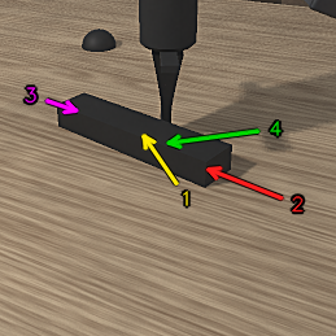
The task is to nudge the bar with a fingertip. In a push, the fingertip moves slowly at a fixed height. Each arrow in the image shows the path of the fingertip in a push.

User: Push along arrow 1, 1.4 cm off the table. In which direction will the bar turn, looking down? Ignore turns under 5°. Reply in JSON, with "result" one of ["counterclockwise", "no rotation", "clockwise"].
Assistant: {"result": "counterclockwise"}
